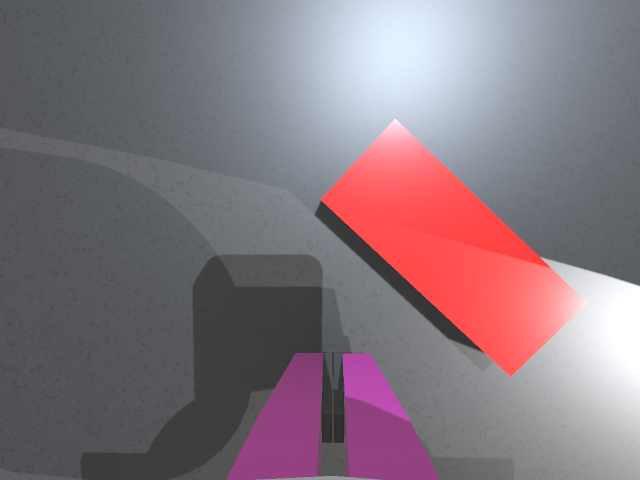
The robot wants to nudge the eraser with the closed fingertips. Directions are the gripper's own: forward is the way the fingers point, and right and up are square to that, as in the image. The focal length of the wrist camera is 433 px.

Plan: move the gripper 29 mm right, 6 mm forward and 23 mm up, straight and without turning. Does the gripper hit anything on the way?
Yes.

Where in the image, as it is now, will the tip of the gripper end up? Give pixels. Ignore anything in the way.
(452, 273)

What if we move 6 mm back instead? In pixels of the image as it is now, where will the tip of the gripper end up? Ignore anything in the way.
(332, 381)
